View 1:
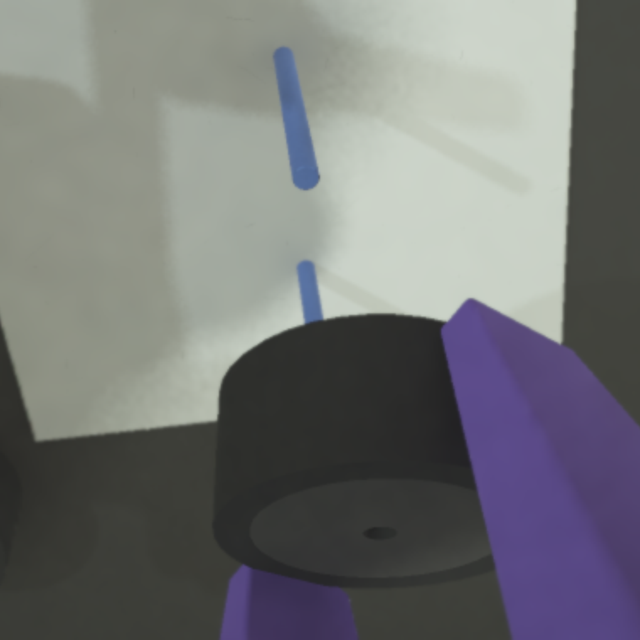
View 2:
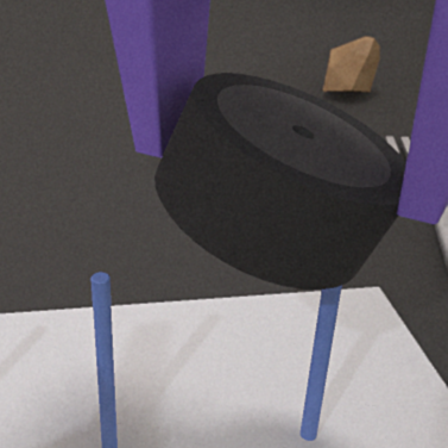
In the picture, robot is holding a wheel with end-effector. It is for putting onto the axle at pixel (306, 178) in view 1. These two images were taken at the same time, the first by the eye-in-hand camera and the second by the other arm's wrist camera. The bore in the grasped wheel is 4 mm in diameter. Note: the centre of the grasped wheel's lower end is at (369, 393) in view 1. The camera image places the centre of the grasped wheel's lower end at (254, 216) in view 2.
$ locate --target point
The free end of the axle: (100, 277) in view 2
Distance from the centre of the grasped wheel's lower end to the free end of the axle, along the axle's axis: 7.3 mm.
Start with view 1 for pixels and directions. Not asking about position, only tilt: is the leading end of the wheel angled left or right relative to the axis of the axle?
Right

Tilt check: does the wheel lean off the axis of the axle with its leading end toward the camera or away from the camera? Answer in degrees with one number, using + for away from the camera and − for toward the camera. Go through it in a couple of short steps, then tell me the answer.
If it were straight, the wheel would be seen about 41° from end-on
It's seen about 62° from end-on
Its rear end leans 62 - 41 = 21° away from the camera, so its leading end points toward the camera
=> -21

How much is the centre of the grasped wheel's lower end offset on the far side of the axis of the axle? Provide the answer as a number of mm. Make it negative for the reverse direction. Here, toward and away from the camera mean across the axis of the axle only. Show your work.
View 1: leading end at (369, 393), axle at (306, 178)
View 2: leading end at (254, 216), axle at (100, 277)
Let g be the gap along the axis, d the offset away from view 1's camera, and s the offset to the right in view 1
s ≈ 2.4 mm
In view 1 it looks 29.1 mm out along the axis: 0.47 g + 0.89 d - 0.02 s = 29.1
In view 2 it looks 9.5 mm out along the axis: 0.81 g + 0.08 d + 0.58 s = 9.5
Solving: g = 7.1 mm, d = 29.0 mm
=> 29.0

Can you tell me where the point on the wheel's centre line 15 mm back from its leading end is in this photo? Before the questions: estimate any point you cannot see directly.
(378, 507)

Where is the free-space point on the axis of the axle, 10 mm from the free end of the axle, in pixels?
(313, 218)

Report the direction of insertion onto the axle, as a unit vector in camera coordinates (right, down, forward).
[-0.04, -0.44, 0.90]

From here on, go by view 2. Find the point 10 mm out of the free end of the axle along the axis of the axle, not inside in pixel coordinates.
(97, 230)

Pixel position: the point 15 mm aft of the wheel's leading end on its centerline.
(294, 147)

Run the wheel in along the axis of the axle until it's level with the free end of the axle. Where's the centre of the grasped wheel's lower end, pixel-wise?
(252, 249)

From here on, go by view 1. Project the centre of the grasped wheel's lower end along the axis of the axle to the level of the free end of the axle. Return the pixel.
(361, 357)
